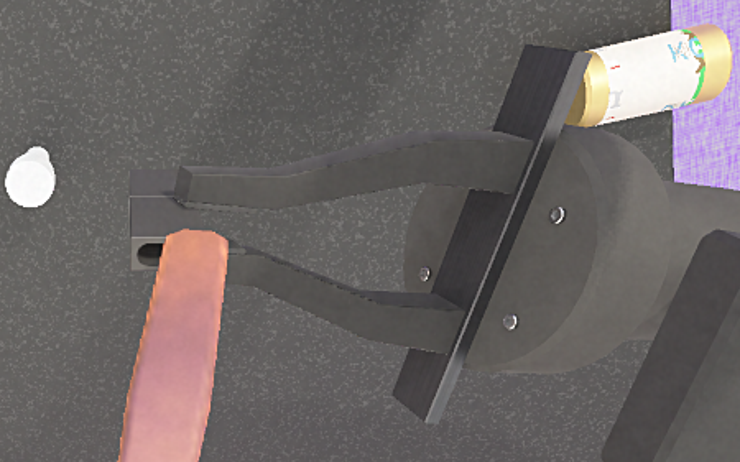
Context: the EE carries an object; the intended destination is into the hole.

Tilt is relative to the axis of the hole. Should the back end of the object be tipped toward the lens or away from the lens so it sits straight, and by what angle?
Toward the lens, 8°
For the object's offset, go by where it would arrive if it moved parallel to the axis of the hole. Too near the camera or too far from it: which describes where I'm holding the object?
Too near the camera.
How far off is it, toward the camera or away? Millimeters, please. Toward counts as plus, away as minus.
+7.5 mm
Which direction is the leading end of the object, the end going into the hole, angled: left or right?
right
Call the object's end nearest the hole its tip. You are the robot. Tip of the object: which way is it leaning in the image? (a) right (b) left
a
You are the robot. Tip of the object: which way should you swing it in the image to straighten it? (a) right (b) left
b
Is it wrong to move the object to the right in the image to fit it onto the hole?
Yes
